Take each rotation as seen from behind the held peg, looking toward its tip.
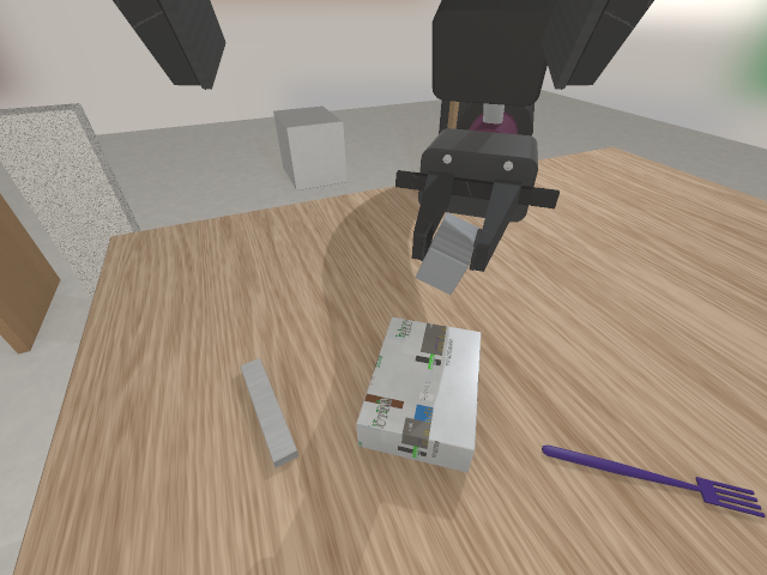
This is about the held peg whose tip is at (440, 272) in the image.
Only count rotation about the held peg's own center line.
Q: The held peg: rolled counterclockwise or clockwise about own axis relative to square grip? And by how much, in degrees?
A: Counterclockwise, 18 degrees

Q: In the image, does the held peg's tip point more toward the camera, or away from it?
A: Toward

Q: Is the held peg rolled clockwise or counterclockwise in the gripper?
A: Counterclockwise
